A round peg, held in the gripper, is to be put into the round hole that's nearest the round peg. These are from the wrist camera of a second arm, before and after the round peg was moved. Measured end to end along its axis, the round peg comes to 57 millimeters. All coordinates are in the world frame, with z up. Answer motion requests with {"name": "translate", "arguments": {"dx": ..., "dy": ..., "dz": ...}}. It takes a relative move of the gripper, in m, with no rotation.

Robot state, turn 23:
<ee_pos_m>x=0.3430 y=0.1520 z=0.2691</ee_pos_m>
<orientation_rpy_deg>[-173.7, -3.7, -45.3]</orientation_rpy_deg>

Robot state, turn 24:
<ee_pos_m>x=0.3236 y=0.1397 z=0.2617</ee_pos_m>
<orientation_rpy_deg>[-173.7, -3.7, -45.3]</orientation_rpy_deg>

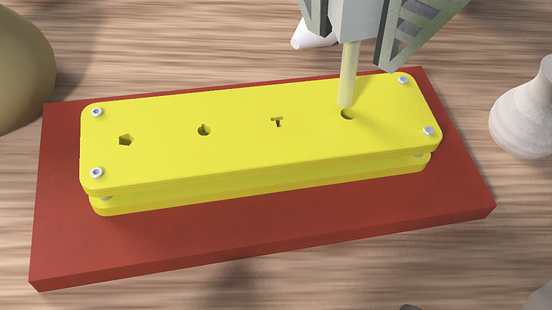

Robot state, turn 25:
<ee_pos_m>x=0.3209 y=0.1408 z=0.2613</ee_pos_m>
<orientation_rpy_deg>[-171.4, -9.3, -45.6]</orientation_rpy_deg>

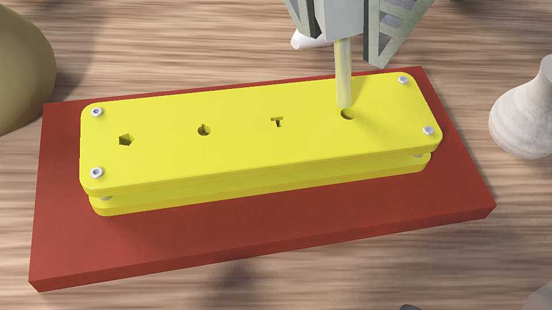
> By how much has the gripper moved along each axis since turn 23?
x=-0.0221 y=-0.0112 z=-0.0078
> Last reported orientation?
[-171.4, -9.3, -45.6]
